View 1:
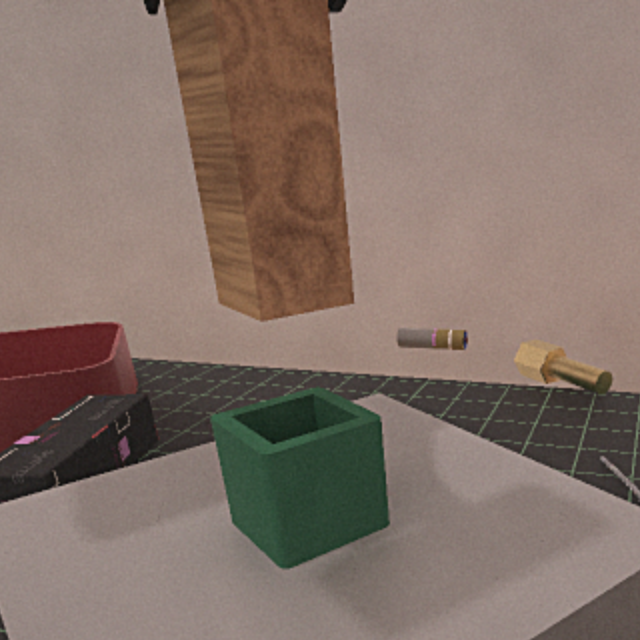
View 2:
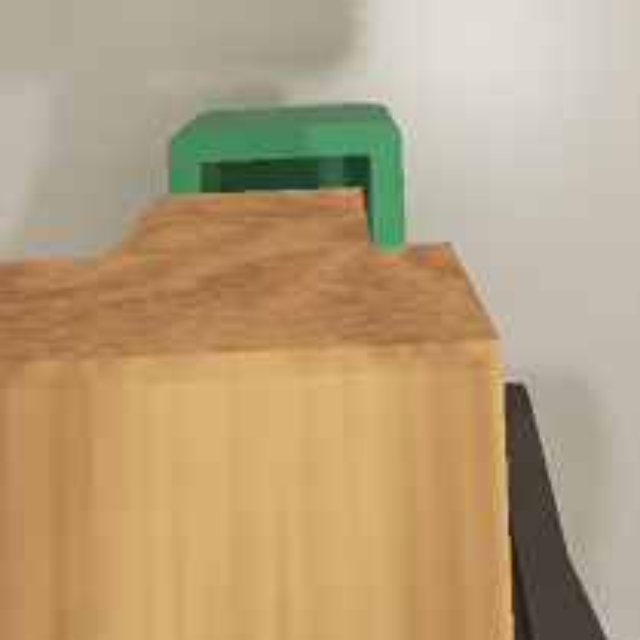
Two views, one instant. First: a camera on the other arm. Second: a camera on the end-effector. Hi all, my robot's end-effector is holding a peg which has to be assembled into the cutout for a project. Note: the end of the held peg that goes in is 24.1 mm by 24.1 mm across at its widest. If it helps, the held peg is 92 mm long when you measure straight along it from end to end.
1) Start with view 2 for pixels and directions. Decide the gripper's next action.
Move the peg 2.0 mm right. Then guide it straight in.

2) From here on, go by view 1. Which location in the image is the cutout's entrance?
(294, 416)

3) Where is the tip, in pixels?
(286, 303)

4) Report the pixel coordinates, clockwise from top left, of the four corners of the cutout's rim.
(231, 416), (313, 393), (360, 417), (273, 444)

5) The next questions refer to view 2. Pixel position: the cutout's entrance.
(288, 244)

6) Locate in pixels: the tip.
(263, 293)

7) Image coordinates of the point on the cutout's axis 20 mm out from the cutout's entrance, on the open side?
(283, 275)

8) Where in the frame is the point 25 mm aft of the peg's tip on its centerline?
(250, 348)

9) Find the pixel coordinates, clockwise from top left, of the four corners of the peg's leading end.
(161, 195), (360, 187), (367, 391), (164, 401)

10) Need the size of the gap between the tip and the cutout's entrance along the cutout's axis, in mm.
29.0 mm

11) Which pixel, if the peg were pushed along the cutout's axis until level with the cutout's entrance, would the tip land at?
(274, 245)

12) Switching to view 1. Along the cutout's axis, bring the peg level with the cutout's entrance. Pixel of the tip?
(301, 414)

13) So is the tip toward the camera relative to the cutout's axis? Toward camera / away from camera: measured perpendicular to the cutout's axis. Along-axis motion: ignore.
No
